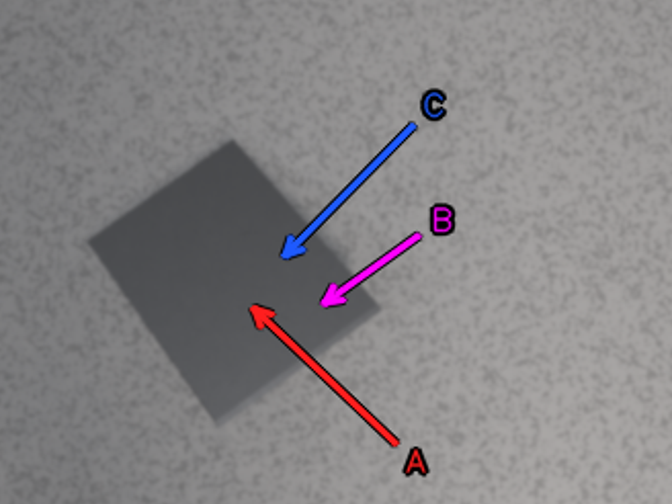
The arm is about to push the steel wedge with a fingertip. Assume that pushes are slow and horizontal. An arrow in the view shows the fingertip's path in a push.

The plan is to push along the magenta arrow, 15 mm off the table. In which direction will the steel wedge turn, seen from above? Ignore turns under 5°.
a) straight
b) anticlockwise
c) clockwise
c
